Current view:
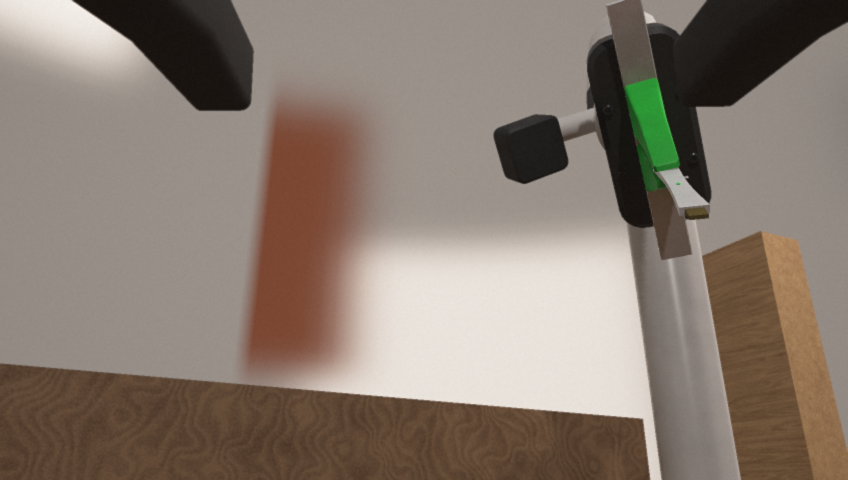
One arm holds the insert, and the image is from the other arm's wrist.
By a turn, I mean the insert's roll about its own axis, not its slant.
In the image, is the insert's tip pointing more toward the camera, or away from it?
toward

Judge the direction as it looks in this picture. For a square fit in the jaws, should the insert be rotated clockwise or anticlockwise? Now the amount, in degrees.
anticlockwise, 8°

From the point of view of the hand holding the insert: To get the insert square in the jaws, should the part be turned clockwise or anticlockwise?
clockwise
